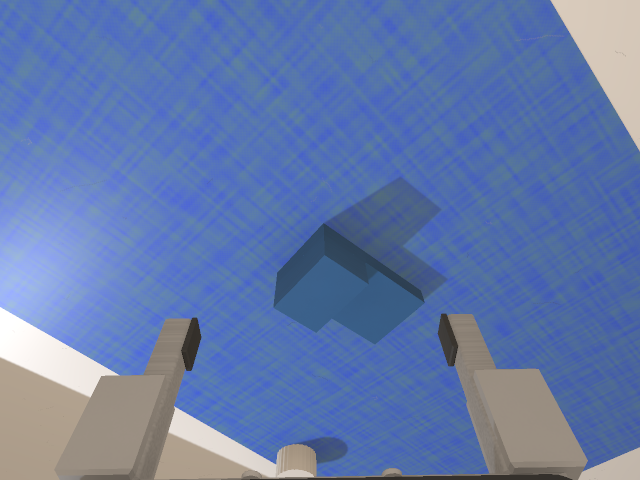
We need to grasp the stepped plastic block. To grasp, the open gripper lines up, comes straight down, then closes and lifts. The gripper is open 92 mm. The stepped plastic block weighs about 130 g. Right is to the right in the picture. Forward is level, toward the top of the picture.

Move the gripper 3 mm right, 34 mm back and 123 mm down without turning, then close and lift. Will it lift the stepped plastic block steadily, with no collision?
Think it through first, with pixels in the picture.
Open fingertips: [251, 233] and [392, 231]
Their height above the table: 28 mm
Way in: clear.
Between the pads: nothing. They close 4 mm to the side of it.
Answer: No.

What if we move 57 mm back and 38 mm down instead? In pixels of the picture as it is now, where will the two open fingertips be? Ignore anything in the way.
[230, 358] and [406, 355]

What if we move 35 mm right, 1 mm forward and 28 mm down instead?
[293, 280] and [504, 277]

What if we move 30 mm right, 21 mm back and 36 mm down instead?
[286, 305] and [478, 302]

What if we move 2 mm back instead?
[200, 330] and [438, 326]

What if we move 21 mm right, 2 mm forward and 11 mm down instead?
[257, 305] and [485, 301]

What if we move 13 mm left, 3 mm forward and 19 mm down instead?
[176, 290] and [397, 286]

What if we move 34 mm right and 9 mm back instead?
[290, 343] and [522, 339]

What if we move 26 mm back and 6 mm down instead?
[211, 364] and [427, 360]
